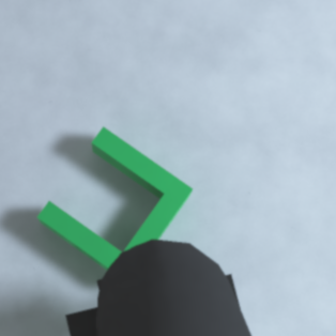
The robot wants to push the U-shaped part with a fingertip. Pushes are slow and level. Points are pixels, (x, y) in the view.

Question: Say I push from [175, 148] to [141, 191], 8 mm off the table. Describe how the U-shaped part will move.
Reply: It slides along with almost no turn.
